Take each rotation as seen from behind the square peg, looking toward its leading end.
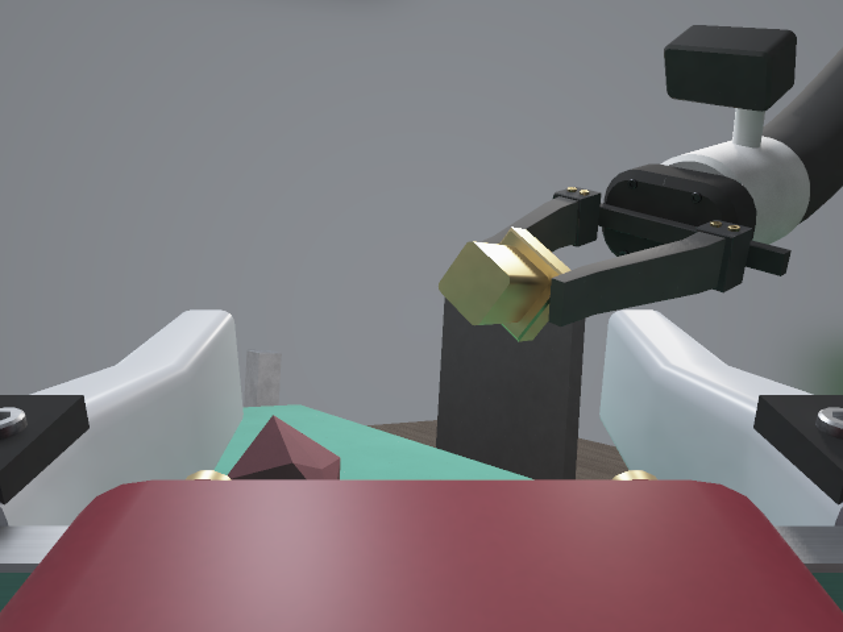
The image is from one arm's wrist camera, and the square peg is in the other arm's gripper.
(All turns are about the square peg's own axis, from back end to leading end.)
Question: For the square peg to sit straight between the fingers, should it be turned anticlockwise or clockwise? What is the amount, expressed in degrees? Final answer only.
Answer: clockwise, 23°
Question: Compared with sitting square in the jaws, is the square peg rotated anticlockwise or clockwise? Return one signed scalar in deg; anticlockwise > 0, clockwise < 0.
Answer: 23
